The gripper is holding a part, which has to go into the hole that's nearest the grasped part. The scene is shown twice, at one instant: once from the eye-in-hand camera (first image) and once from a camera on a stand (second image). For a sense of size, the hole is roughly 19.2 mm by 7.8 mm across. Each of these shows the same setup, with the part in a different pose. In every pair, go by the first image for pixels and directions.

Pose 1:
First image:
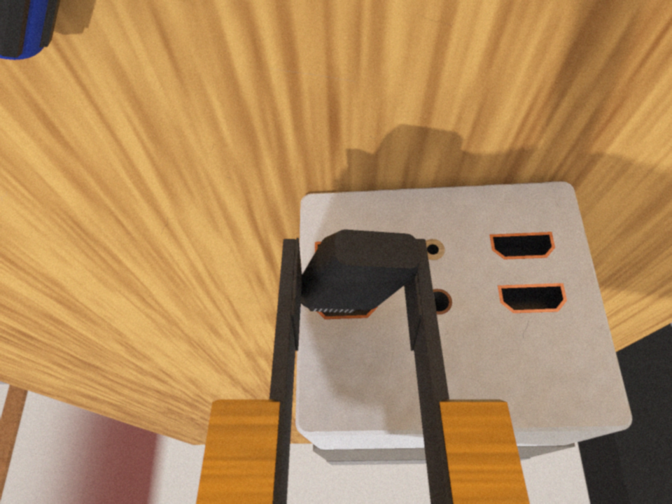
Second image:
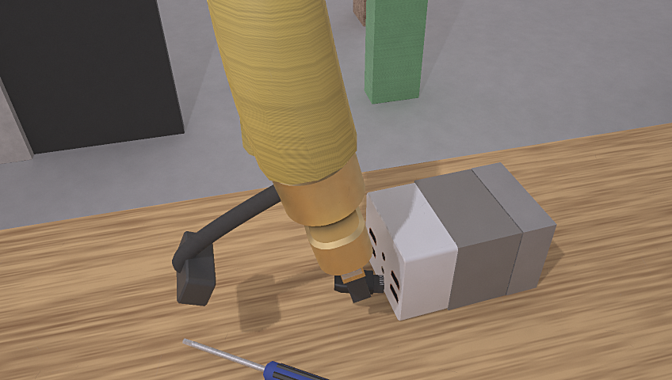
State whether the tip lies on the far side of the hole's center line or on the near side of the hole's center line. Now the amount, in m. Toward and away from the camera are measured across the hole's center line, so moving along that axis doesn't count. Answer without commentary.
0.003 m to the near side
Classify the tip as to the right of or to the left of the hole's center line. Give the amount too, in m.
0.004 m left
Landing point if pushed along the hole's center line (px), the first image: [334, 314]
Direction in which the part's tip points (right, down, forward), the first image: [-0.24, 0.35, 0.90]

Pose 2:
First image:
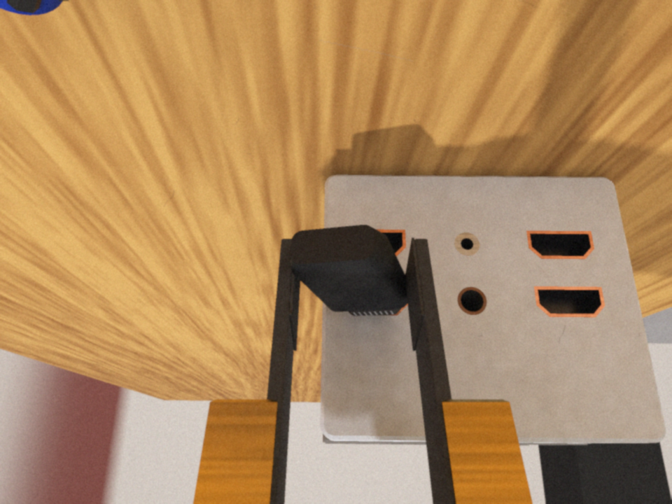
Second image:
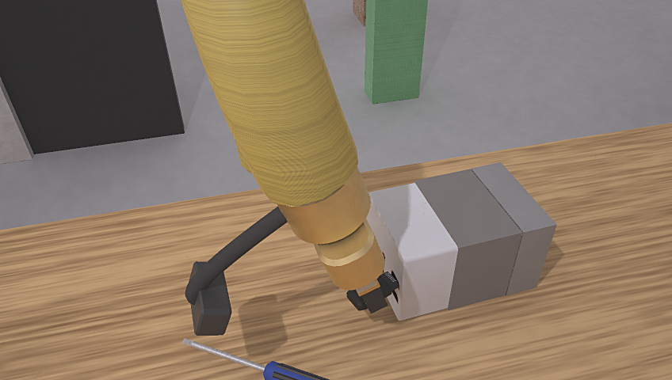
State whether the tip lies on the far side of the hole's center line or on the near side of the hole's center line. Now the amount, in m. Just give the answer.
0.002 m to the near side
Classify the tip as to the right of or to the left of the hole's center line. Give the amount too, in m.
0.001 m right
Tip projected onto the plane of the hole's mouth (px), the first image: [374, 306]
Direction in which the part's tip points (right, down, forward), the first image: [0.29, 0.39, 0.87]

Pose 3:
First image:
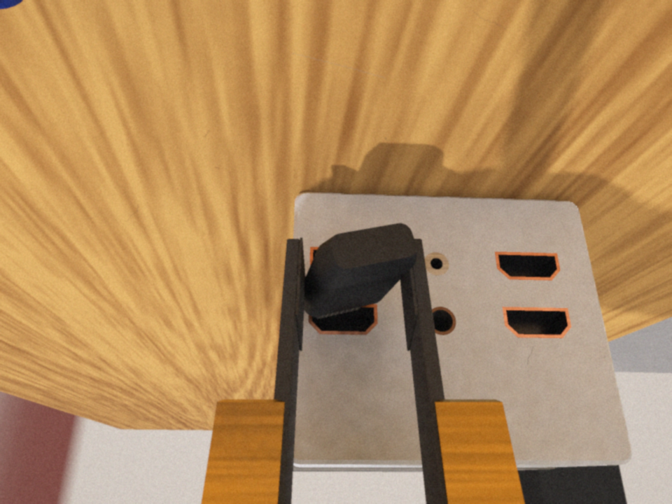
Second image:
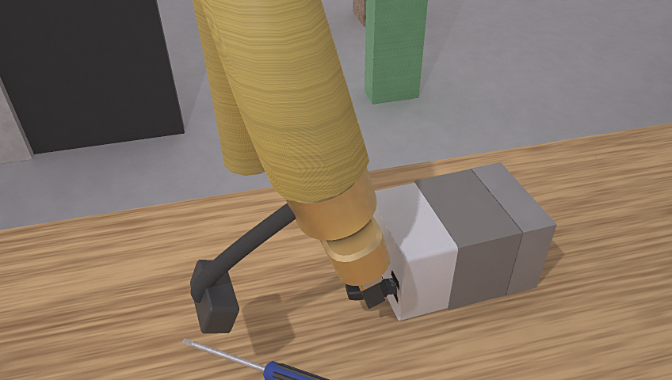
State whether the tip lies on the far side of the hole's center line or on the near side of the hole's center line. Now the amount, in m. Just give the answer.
0.004 m to the far side
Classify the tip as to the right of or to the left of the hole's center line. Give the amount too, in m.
0.004 m left
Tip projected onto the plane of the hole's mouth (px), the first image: [334, 304]
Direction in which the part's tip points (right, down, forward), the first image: [-0.20, 0.39, 0.90]

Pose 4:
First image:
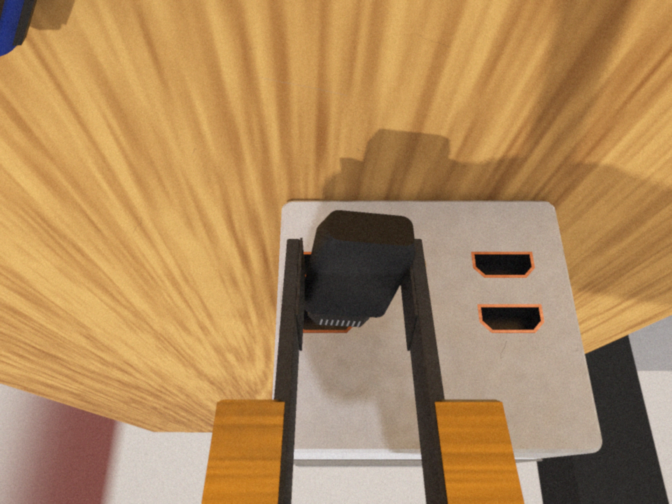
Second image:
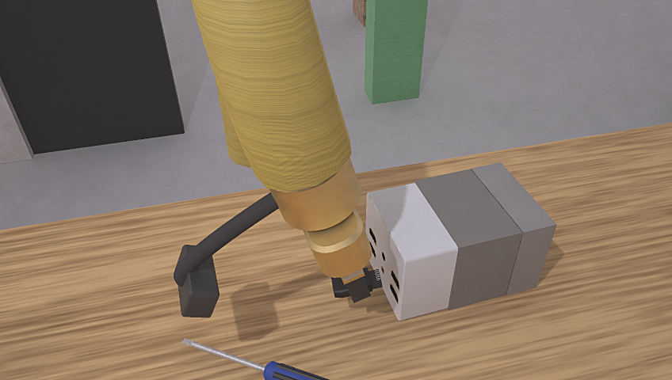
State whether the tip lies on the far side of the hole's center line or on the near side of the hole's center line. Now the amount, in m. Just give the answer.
0.003 m to the near side
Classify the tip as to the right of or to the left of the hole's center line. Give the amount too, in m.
0.004 m right
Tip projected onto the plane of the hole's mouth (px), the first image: [338, 327]
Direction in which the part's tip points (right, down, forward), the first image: [-0.16, 0.55, 0.82]
